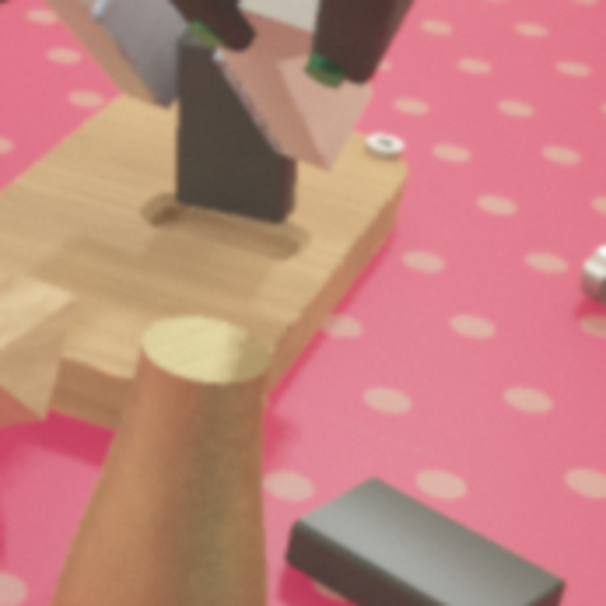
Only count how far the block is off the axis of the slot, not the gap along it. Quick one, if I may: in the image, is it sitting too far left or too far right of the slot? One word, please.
right
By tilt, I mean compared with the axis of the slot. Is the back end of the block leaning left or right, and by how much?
Left, 7.1°
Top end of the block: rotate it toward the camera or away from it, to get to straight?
Away
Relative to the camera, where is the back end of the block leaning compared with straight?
Toward the camera
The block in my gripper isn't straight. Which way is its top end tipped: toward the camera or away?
Toward the camera.
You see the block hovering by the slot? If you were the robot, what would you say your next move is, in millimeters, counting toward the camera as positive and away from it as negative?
+2.4 mm
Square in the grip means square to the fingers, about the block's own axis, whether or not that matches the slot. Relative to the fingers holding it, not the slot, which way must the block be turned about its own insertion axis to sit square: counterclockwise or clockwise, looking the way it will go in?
Clockwise
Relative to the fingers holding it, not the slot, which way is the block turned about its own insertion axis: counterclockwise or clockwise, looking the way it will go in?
Counterclockwise
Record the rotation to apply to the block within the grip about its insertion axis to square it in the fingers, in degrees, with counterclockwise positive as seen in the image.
-10.6°
